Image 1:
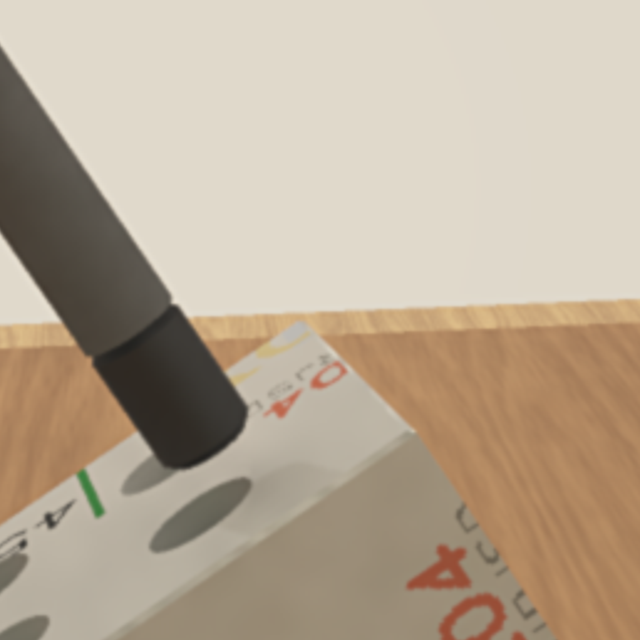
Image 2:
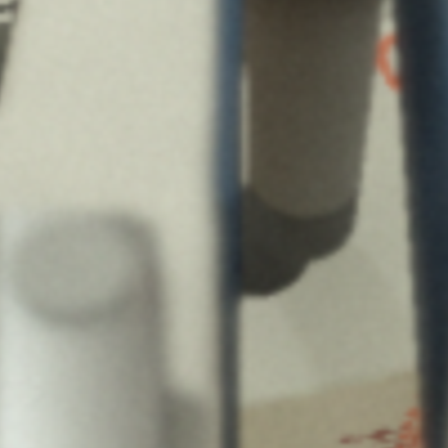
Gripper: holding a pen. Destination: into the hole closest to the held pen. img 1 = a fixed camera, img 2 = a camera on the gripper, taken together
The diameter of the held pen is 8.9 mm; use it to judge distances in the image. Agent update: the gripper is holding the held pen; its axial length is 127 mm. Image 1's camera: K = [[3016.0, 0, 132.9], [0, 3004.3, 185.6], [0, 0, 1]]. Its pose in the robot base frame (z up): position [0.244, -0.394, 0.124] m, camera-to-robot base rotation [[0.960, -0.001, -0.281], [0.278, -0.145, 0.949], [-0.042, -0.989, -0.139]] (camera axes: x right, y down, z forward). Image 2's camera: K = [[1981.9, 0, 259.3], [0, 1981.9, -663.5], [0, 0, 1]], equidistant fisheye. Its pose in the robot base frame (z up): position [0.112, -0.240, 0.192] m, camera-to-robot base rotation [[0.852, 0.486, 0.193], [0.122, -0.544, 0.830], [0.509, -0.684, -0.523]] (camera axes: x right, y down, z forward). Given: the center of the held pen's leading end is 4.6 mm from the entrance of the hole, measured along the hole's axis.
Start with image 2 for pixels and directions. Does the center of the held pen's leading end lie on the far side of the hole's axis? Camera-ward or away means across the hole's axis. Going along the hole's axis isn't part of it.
yes
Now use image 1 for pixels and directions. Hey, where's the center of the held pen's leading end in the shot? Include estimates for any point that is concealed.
(211, 445)
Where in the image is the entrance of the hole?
(200, 514)
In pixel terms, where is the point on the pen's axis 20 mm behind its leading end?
(79, 255)
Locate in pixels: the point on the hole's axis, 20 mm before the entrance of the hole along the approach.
(69, 326)
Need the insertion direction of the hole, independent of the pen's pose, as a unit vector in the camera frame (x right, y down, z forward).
[0.55, 0.81, 0.18]
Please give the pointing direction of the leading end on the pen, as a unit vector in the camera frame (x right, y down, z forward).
[0.55, 0.81, 0.18]
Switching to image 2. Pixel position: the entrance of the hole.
(251, 240)
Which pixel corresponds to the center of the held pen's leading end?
(302, 217)
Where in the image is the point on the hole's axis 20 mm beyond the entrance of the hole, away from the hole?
(251, 157)
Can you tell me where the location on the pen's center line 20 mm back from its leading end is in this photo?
(307, 128)
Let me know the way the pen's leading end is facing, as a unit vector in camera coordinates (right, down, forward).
[0.00, 0.71, 0.71]
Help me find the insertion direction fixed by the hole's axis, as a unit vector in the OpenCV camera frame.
[0.00, 0.71, 0.71]
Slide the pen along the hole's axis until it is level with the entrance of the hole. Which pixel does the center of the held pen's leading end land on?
(301, 234)
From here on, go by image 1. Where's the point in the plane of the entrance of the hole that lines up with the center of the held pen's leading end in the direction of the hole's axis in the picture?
(241, 488)
